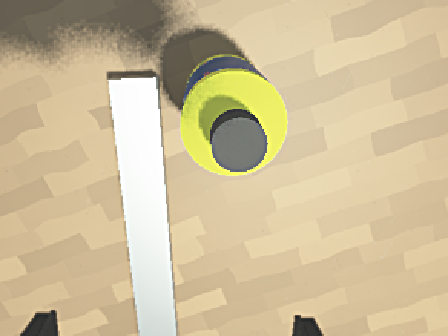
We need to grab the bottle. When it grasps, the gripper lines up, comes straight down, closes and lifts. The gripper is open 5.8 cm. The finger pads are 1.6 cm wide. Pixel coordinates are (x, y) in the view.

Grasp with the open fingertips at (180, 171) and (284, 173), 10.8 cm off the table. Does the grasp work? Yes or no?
No
